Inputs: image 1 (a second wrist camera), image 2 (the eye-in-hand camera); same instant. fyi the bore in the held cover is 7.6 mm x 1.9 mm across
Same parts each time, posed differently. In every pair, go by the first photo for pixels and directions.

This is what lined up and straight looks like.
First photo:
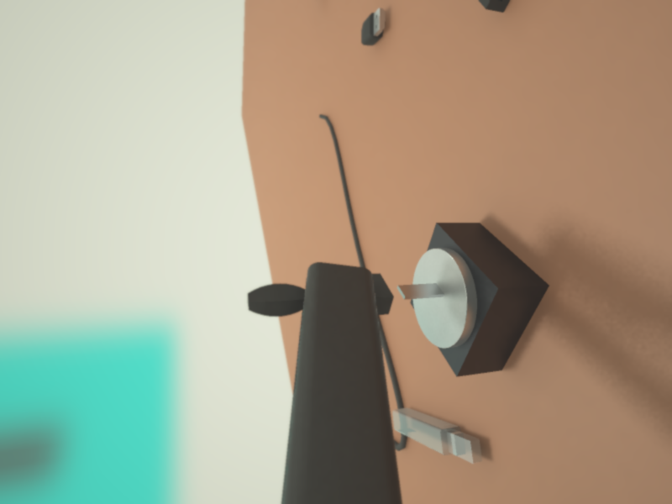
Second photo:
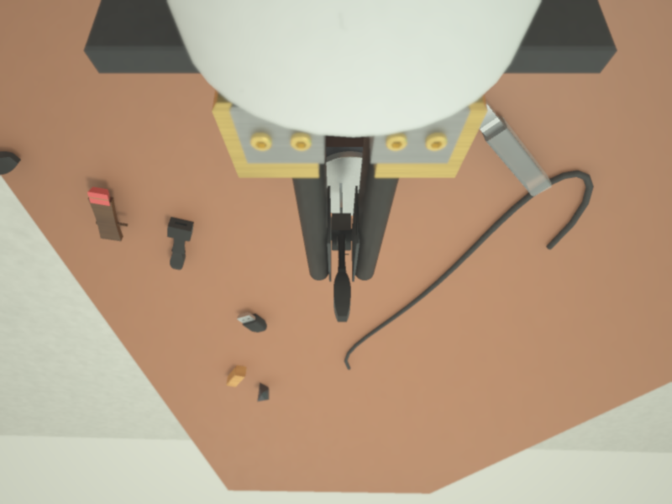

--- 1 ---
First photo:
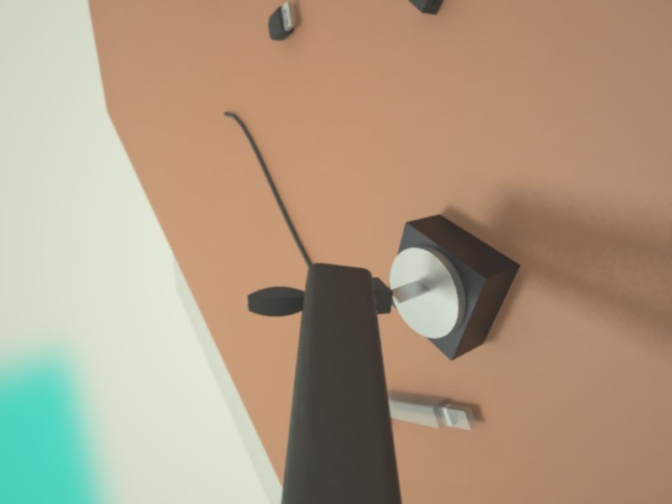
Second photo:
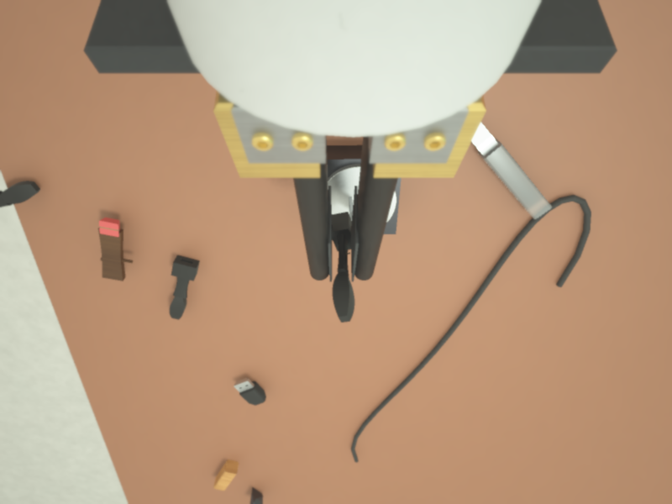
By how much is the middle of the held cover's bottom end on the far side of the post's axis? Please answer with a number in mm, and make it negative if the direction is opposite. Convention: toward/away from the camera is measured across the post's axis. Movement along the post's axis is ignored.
-4.9
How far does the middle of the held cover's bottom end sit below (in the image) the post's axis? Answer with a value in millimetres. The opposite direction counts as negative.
-2.1
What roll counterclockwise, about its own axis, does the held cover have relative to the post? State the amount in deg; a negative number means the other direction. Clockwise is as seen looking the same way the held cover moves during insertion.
15.0
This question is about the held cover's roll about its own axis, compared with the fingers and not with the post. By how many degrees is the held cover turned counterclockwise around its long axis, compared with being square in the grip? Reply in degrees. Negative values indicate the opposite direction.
15.0
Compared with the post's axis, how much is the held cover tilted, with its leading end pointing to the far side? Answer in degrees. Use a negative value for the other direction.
-10.9
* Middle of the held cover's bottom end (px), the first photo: [384, 294]
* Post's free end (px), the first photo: [393, 297]
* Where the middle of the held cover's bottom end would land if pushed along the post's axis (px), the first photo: [398, 289]
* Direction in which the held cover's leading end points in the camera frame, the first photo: [0.95, -0.02, 0.30]

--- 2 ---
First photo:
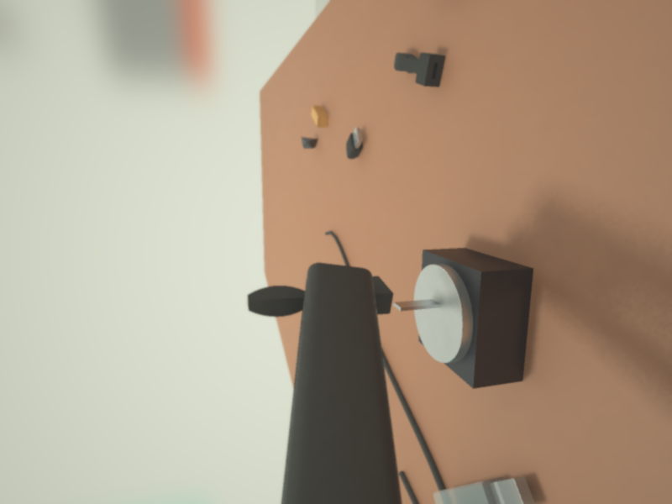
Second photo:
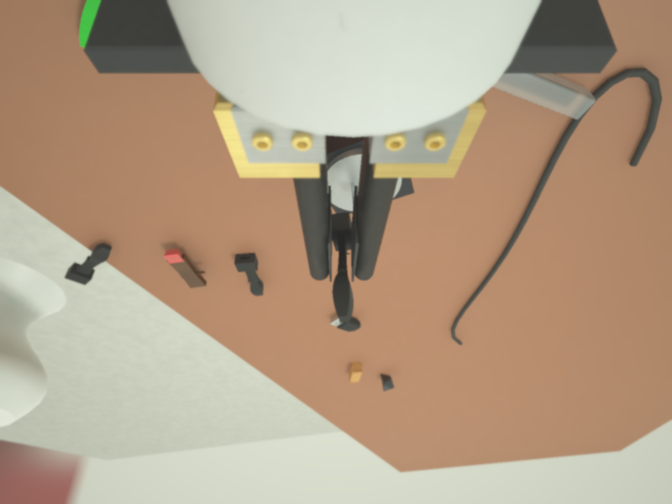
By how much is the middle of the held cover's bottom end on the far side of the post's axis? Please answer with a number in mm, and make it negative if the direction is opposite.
-5.8
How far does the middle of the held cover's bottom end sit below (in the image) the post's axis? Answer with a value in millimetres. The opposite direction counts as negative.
-5.3
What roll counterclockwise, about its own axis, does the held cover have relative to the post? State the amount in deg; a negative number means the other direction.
-12.7
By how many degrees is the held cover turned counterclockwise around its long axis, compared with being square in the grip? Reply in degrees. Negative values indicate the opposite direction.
10.9
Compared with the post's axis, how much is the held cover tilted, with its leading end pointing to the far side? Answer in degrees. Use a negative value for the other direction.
3.3
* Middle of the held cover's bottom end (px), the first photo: [384, 294]
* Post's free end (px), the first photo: [397, 306]
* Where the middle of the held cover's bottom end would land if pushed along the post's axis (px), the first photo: [401, 292]
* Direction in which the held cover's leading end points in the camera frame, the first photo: [0.95, -0.02, 0.30]

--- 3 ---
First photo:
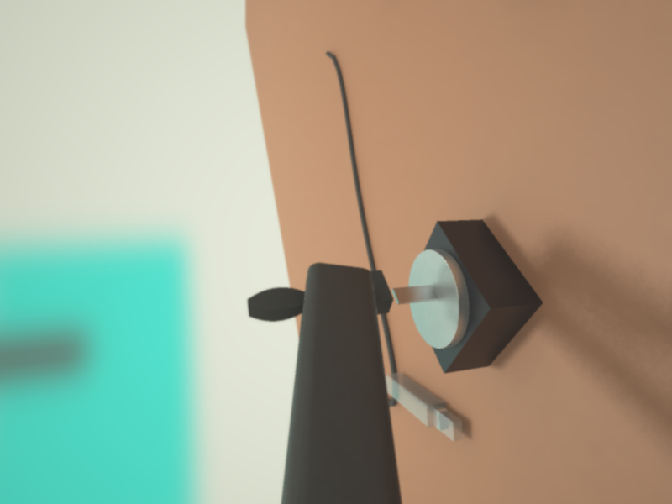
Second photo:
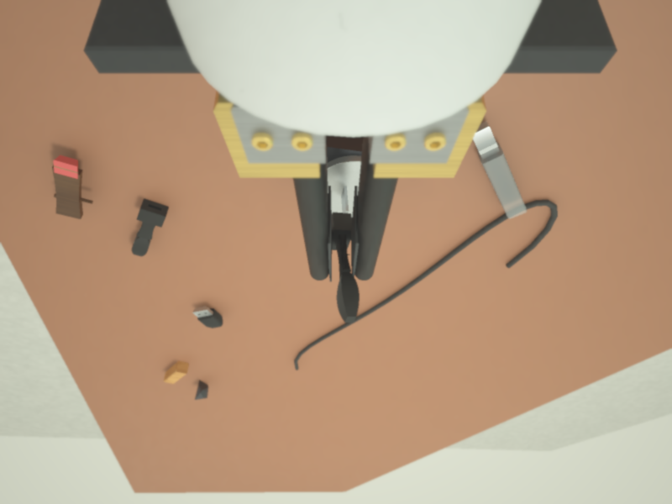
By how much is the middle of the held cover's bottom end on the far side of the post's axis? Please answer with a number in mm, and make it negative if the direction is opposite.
-3.1
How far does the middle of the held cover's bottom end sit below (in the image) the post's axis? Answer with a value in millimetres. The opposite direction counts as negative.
-2.3
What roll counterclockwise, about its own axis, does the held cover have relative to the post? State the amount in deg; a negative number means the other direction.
-0.3
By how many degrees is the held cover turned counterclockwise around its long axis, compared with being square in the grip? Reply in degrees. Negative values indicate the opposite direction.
-11.8
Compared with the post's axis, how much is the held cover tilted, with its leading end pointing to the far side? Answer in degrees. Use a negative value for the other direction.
-2.1
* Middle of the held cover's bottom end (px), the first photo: [385, 291]
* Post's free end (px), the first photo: [395, 296]
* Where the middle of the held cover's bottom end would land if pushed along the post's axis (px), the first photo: [397, 290]
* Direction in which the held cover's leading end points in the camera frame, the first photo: [0.97, -0.09, 0.24]

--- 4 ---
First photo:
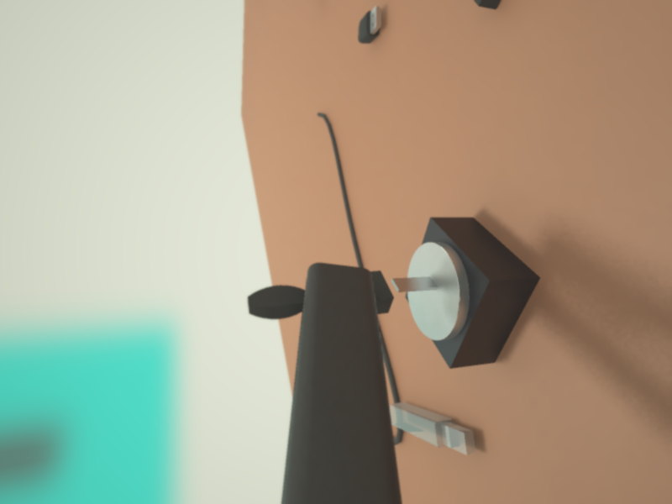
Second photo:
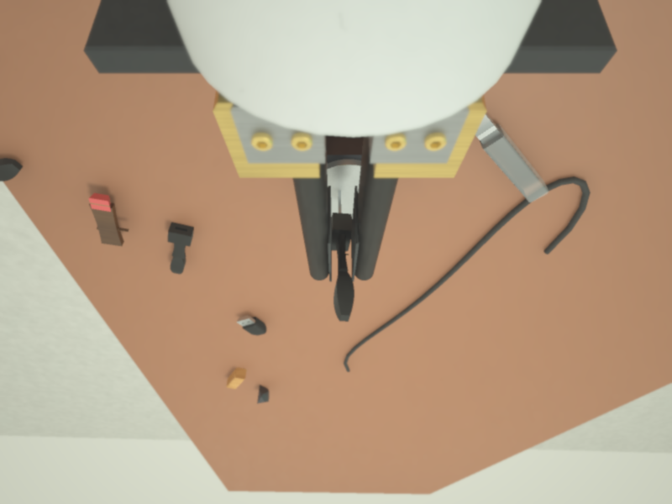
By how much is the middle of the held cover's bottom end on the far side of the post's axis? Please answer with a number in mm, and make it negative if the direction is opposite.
-2.6
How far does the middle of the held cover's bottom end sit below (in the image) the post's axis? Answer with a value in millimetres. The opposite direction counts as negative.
2.2
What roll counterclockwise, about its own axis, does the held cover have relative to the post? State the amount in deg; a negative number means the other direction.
-7.7
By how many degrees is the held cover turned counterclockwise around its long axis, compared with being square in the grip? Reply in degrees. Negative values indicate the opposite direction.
-7.7
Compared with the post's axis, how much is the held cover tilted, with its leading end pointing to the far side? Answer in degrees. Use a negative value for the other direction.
-0.3
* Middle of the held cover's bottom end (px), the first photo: [384, 291]
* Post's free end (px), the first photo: [394, 285]
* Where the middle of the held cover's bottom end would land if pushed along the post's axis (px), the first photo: [398, 290]
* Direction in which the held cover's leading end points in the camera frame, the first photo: [0.95, -0.06, 0.30]

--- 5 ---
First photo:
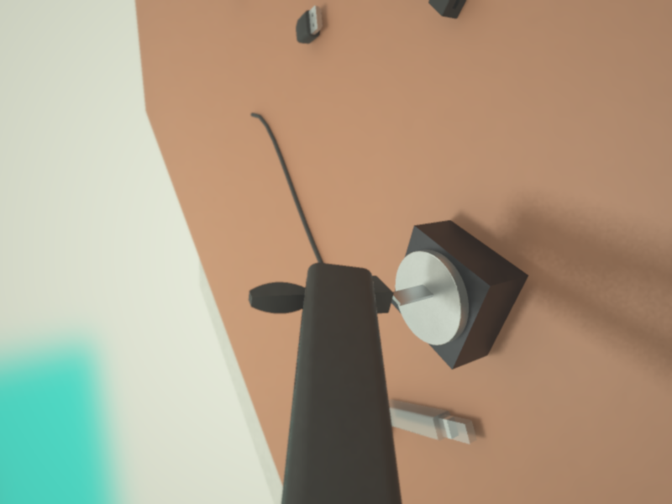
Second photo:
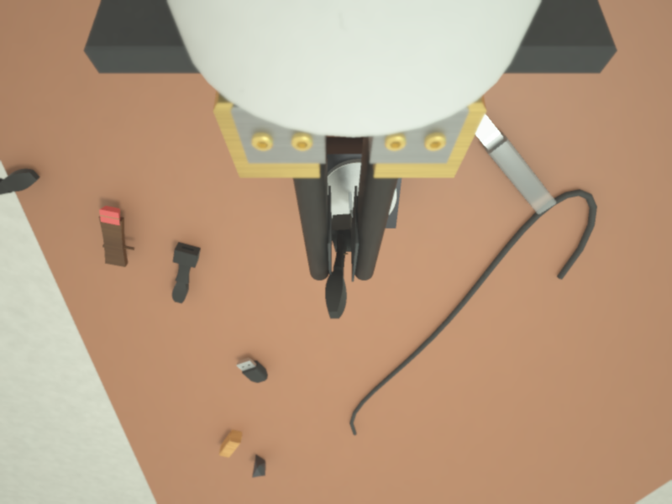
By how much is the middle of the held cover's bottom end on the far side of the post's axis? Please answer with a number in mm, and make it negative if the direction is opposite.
-1.7
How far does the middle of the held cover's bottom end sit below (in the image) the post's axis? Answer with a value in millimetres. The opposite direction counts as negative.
-3.3
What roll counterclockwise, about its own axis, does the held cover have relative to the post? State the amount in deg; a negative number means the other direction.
9.6
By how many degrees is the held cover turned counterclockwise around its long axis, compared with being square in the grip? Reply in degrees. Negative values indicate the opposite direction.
10.0
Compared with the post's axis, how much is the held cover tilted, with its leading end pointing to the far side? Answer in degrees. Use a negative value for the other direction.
-2.0
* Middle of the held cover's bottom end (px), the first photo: [382, 293]
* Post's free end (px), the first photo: [394, 299]
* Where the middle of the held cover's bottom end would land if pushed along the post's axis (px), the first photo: [395, 290]
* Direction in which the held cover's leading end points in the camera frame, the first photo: [0.91, 0.01, 0.41]
